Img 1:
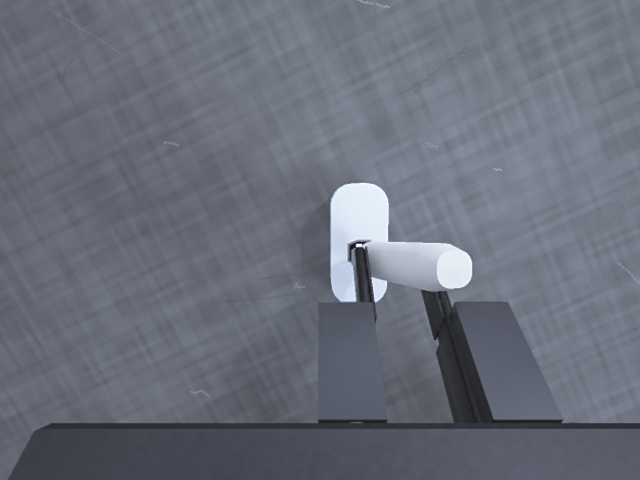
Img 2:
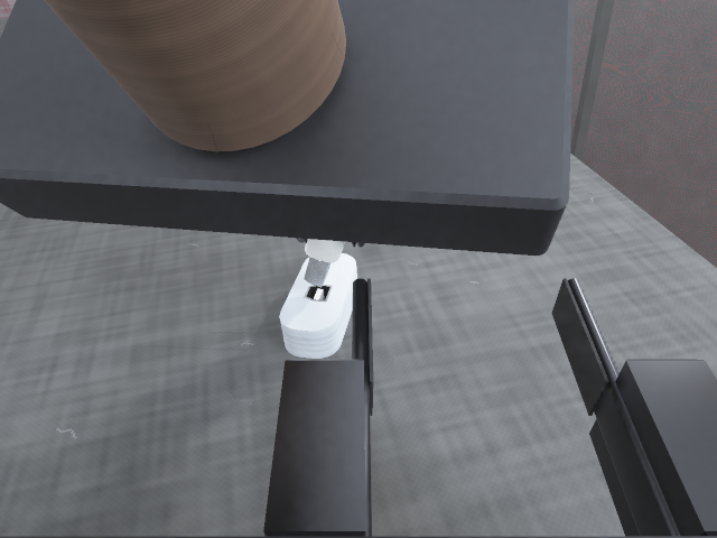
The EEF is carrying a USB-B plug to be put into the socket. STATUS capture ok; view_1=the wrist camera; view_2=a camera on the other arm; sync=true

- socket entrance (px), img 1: (359, 252)
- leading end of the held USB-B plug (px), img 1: (360, 257)
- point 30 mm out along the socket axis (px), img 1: (369, 268)
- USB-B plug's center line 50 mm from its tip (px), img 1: (444, 268)
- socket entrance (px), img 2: (318, 292)
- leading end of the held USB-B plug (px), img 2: (314, 279)
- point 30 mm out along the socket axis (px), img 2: (309, 225)
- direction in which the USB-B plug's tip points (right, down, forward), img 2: [-0.27, 0.80, 0.54]
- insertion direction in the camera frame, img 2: [0.06, 0.80, 0.60]
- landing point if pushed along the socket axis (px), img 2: (316, 293)
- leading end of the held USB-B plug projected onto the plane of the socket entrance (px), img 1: (358, 254)
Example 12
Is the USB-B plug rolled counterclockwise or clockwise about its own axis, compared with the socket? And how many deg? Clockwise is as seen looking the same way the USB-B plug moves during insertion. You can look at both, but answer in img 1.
0 degrees
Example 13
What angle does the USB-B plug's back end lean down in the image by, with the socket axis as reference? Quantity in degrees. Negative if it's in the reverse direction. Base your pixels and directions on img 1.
-7
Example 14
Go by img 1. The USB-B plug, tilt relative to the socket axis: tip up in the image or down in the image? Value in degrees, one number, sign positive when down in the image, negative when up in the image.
7
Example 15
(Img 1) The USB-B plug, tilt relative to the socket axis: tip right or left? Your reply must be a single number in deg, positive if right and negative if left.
-18
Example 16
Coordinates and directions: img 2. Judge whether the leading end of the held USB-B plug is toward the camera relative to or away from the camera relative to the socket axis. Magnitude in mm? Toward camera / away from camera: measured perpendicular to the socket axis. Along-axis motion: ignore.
toward, 0.4 mm
